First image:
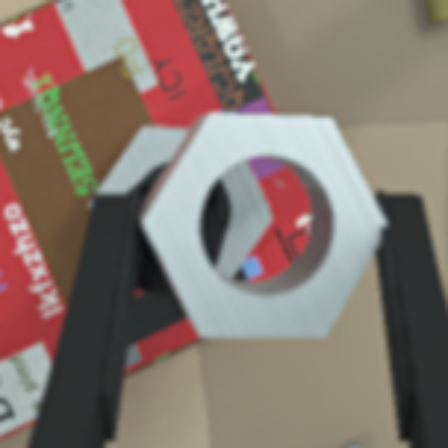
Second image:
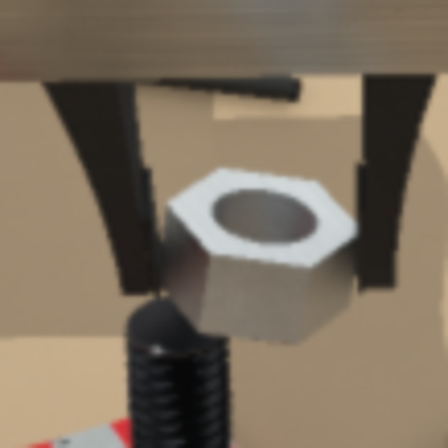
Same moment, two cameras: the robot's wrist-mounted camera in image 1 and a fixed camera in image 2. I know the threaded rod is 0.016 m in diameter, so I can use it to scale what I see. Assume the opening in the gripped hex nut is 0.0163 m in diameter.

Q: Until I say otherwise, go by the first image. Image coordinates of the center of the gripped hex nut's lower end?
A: (250, 217)

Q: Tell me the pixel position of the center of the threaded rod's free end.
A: (163, 237)

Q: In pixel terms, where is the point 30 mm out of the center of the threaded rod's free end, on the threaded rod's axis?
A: (139, 274)

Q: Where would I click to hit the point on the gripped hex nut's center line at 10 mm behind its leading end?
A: (262, 222)

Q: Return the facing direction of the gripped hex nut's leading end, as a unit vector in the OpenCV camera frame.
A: [-0.18, 0.16, 0.97]

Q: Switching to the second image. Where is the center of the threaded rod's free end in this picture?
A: (176, 321)

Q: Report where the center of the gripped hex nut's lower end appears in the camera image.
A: (252, 295)

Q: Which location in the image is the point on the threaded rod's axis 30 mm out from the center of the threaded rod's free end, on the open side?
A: (169, 148)

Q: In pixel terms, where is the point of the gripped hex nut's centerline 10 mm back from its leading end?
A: (261, 237)

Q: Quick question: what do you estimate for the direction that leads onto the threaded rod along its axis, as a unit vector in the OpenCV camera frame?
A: [0.02, 0.93, 0.36]

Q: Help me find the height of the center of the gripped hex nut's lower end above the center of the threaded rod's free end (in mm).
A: 2.5 mm

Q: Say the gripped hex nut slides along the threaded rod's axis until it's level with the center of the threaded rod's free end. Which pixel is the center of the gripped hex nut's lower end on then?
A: (252, 309)

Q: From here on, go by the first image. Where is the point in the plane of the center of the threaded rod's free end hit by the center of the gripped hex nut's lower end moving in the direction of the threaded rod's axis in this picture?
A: (250, 215)

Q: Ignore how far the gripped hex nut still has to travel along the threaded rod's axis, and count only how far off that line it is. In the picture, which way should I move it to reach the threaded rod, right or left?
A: left

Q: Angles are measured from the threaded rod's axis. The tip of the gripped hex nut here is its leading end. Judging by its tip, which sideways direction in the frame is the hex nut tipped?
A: Left

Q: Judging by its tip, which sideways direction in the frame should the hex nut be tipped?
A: Right

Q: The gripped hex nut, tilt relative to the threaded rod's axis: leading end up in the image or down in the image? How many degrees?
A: Down, 3 deg

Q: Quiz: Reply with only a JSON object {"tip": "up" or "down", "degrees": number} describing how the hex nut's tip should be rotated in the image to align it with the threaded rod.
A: {"tip": "up", "degrees": 3}

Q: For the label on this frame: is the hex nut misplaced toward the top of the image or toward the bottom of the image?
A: Top

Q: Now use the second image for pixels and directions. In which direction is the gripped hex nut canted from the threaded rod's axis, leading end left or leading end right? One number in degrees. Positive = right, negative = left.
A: -9
